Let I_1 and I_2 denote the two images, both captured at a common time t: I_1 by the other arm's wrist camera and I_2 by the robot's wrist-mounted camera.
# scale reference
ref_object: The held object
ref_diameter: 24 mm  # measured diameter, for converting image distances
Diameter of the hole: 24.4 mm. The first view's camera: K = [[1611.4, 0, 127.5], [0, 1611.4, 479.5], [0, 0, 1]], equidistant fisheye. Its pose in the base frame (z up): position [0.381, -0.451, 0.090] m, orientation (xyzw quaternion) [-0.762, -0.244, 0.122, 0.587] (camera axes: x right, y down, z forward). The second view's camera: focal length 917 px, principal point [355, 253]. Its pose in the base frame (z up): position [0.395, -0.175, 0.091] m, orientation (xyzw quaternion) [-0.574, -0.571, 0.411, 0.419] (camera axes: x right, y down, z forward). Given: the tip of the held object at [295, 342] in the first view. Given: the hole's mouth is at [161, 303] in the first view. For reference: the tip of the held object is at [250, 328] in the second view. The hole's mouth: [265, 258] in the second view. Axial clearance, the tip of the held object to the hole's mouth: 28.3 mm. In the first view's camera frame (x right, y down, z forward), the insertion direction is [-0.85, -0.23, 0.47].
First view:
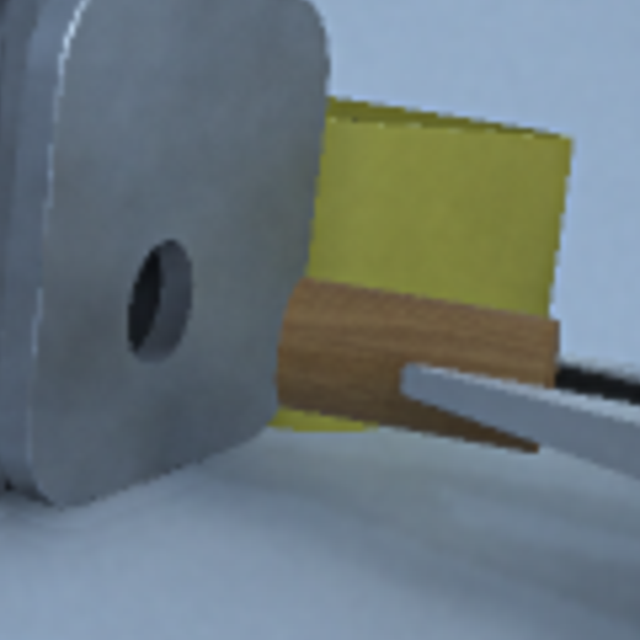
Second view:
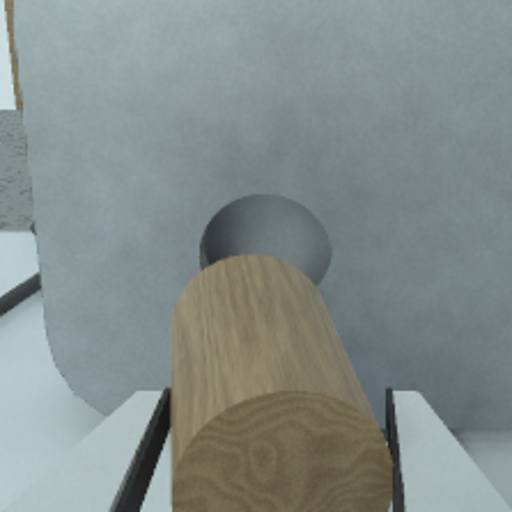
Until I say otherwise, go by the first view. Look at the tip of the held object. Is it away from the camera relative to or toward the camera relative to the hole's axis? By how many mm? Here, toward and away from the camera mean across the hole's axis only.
0.3 mm away
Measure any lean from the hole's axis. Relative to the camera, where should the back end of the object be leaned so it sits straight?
Toward the camera
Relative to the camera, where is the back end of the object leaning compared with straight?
Away from the camera
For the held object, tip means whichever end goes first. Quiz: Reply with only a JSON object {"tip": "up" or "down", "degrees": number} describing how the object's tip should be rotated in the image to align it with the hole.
{"tip": "up", "degrees": 2}
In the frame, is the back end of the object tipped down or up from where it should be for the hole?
up
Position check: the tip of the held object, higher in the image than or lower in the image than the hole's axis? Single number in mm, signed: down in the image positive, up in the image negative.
2.0
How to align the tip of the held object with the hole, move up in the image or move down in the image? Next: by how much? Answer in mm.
2.0 mm up
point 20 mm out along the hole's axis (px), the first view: [255, 323]
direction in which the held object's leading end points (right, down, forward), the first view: [-0.93, -0.19, 0.32]
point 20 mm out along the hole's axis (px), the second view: [255, 297]
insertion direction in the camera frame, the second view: [-0.01, -0.31, 0.95]
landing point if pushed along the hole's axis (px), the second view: [265, 268]
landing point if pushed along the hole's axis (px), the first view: [160, 314]
